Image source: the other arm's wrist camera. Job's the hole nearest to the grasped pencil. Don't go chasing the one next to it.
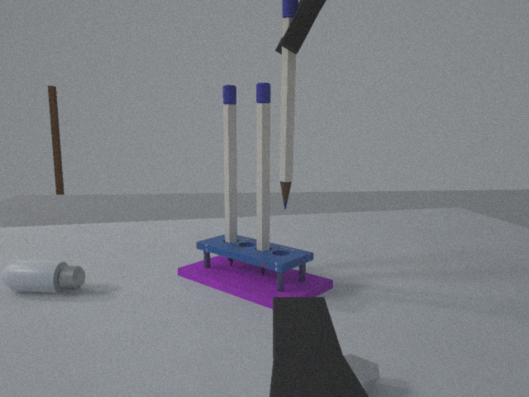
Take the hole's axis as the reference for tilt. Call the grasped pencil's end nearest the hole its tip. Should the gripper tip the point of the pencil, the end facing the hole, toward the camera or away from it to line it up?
Toward the camera
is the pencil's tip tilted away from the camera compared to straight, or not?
yes
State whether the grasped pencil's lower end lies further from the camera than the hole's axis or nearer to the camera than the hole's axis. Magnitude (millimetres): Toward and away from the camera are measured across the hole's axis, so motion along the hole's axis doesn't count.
Hard to tell from this view: somewhere between 5.0 mm nearer and 5.0 mm further. A closer look or another angle would help.
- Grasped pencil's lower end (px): [285, 208]
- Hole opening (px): [280, 253]
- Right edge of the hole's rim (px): [289, 253]
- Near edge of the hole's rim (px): [280, 255]
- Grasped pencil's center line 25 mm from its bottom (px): [286, 173]
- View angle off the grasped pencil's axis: 73°
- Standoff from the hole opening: 30.8 mm
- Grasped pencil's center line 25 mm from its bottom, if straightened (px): [285, 172]
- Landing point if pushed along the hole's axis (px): [284, 251]
